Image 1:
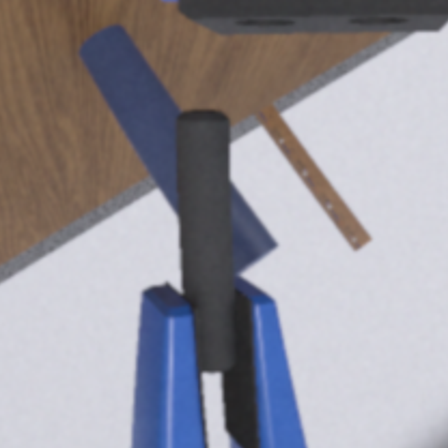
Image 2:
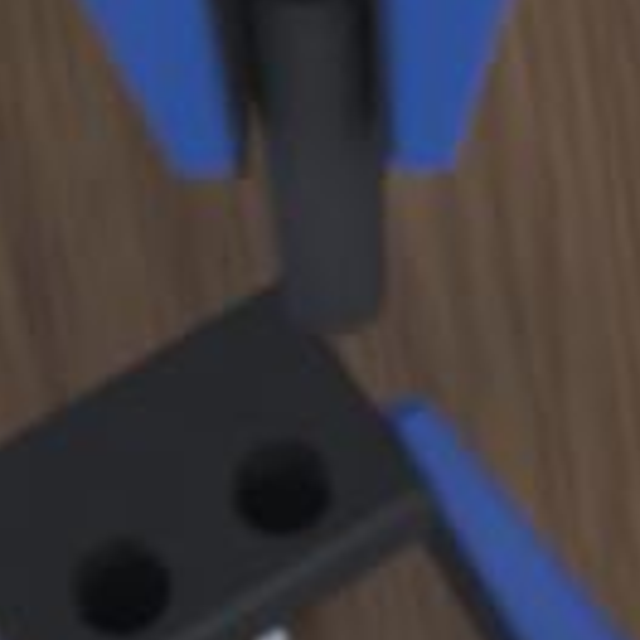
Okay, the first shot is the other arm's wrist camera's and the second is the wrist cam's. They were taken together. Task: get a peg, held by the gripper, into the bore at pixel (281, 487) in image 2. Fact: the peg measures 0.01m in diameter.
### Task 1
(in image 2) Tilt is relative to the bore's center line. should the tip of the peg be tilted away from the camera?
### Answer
yes
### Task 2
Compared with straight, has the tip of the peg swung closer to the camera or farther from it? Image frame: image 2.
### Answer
closer
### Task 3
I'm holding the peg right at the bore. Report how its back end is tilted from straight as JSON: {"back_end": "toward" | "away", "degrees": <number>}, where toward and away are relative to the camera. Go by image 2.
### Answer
{"back_end": "away", "degrees": 4}
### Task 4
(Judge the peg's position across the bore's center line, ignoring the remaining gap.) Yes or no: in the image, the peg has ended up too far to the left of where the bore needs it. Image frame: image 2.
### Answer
No
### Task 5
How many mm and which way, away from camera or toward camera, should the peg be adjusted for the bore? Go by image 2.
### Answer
13 mm toward the camera.
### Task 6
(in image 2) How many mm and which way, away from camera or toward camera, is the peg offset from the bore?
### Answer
13 mm away from the camera.
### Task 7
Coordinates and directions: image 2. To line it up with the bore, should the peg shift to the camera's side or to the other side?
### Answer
the camera's side
